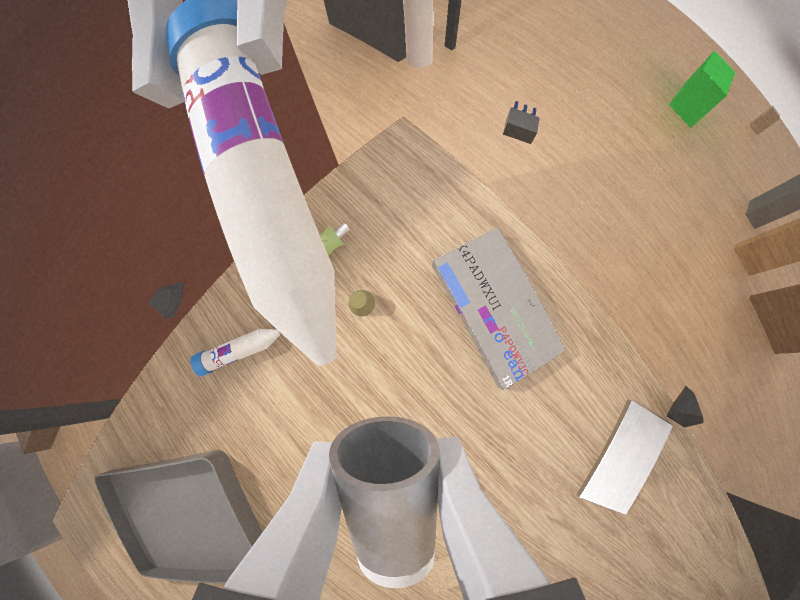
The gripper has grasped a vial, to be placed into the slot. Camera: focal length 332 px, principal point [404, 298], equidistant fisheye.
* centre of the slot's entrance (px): [383, 449]
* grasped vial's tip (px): [327, 360]
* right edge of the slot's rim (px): [429, 441]
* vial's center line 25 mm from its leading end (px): [285, 268]
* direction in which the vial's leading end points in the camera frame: [0.38, 0.91, 0.15]
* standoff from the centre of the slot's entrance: 24 mm
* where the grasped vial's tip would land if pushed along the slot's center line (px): [339, 432]

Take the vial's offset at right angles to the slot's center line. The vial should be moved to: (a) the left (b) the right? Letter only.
b

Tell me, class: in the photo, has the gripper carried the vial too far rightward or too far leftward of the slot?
It has carried it too far leftward.

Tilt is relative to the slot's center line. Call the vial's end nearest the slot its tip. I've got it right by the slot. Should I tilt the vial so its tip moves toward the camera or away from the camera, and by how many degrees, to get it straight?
Tip away from the camera, 12°

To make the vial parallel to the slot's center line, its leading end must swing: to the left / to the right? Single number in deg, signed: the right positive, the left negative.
-18

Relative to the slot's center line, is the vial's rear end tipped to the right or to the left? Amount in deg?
left, 18 deg

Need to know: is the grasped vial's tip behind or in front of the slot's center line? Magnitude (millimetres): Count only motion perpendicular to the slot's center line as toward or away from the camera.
behind, 9 mm

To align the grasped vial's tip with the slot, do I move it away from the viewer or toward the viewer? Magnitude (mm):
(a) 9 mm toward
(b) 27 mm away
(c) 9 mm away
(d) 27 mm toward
a
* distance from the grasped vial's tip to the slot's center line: 15 mm
